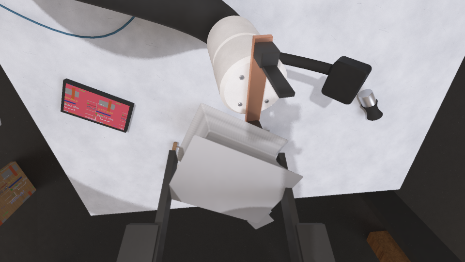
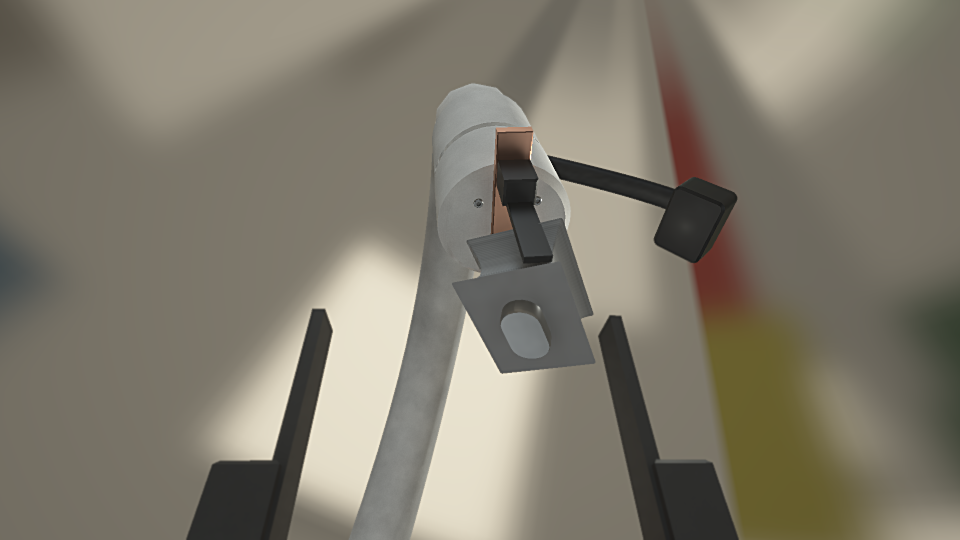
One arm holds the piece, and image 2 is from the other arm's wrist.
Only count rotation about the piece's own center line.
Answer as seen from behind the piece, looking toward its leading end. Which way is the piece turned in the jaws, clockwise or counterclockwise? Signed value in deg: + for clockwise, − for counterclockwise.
+23
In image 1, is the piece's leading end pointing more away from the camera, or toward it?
Away
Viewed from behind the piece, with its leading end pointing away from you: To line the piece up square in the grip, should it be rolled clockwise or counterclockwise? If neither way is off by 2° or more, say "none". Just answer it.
Counterclockwise
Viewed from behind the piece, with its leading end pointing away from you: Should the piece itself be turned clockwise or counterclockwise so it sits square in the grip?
Counterclockwise
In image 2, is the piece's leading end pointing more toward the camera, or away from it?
Toward
